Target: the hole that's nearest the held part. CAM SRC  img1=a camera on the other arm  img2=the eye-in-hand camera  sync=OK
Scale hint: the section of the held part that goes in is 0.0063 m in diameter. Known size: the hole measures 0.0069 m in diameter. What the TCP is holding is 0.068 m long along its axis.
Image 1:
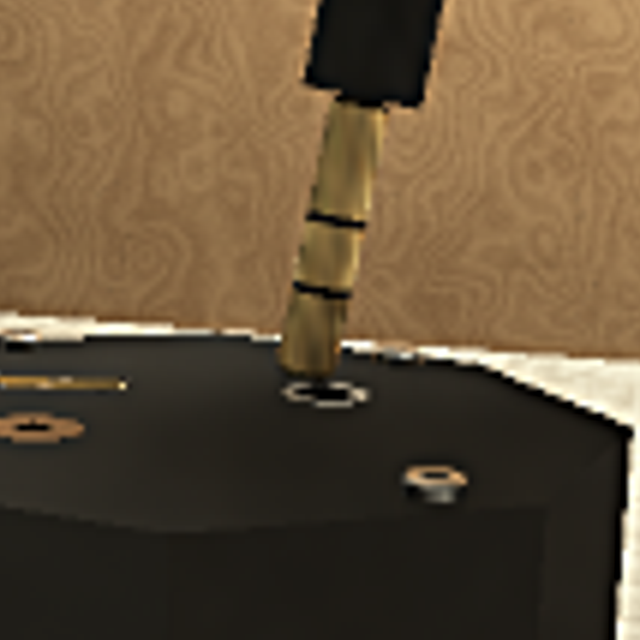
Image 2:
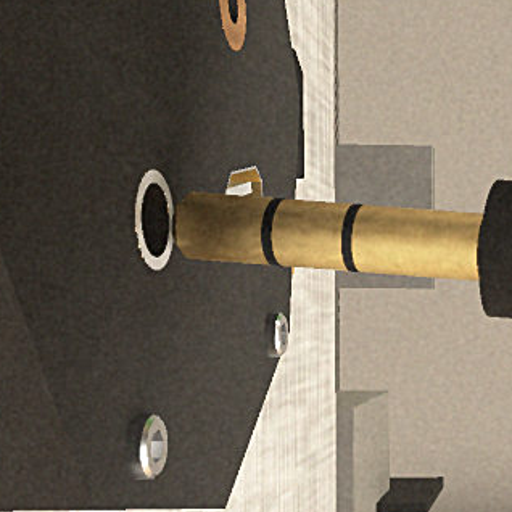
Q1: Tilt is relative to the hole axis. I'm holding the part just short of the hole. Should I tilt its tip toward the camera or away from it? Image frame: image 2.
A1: Toward the camera.
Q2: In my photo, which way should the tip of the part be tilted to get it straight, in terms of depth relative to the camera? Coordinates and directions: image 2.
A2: Toward the camera
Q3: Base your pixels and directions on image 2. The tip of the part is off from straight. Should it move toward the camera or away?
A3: toward
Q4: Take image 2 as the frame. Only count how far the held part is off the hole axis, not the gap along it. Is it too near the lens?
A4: No
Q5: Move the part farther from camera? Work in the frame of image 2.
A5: No
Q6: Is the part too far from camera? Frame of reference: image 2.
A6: Yes
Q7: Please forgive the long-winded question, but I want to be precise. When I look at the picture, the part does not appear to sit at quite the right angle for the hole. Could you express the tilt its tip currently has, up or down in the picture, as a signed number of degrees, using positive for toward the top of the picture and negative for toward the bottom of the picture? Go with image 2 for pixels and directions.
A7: +4°
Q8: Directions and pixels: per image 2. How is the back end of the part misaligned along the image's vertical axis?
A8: Tilted down
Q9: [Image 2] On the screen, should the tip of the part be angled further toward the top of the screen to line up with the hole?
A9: No
